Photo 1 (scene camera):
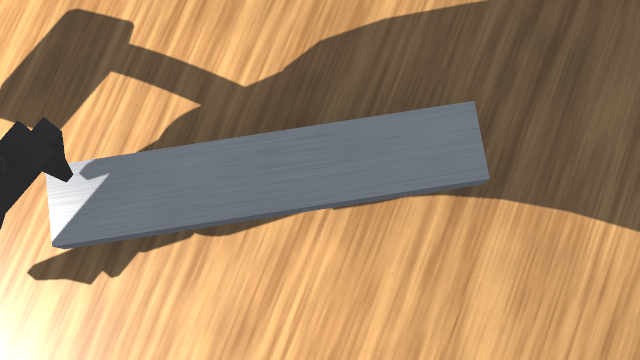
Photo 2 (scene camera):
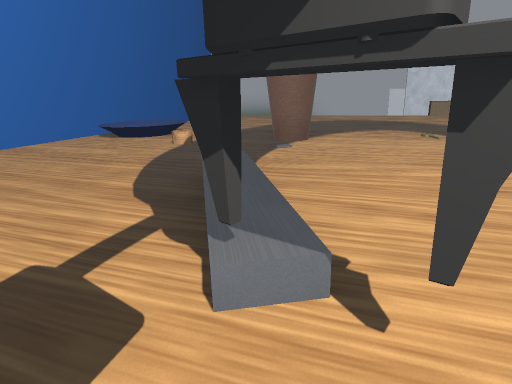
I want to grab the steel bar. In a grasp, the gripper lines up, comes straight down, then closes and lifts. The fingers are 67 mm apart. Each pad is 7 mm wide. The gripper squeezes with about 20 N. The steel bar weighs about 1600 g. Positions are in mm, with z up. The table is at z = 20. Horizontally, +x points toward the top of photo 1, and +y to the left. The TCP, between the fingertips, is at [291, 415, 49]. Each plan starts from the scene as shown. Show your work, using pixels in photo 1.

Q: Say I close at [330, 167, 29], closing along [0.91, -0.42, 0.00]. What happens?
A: Open fingertips: [456, 215] and [502, 109]
Their height above the table: 9 mm
Way in: clear.
The fingers overlap it by 10 mm from their tips.
They meet a corner or a slope.
That's too steep for friction to hold.
Answer: It slips out as the fingers close.

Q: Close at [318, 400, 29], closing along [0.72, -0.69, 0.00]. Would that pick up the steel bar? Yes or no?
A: Open fingertips: [19, 228] and [107, 143]
Their height above the table: 9 mm
Way in: clear.
The fingers overlap it by 10 mm from their tips.
They meet a corner or a slope.
That's too steep for friction to hold.
Answer: No
